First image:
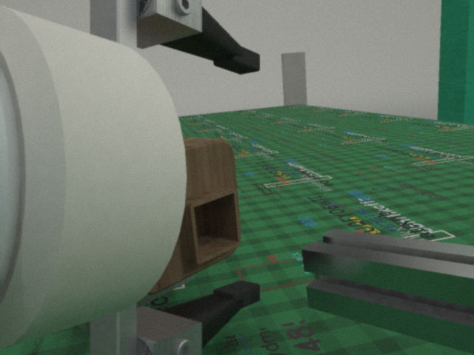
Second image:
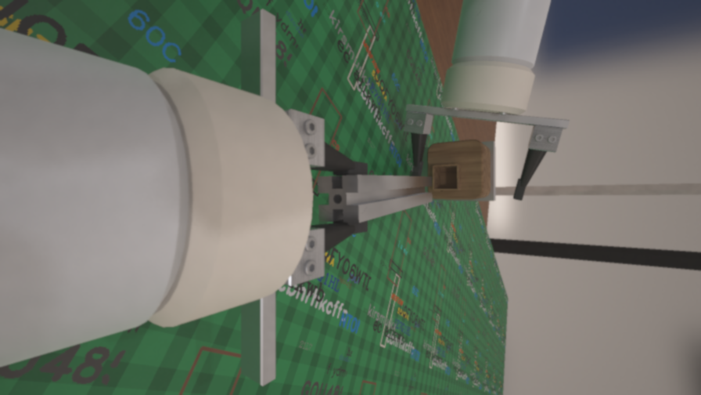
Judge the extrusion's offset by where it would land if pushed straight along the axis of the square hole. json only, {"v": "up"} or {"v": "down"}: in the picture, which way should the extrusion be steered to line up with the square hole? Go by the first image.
{"v": "up"}
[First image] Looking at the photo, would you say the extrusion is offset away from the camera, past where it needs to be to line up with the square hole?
Yes
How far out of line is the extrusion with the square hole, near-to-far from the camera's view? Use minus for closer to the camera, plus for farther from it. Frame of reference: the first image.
+14.2 mm
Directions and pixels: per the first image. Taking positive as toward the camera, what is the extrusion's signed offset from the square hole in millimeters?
-14.2 mm
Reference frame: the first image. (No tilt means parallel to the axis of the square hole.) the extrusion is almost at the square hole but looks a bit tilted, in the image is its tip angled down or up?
its tip is angled down.
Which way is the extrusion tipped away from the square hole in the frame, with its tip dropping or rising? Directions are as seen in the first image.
dropping
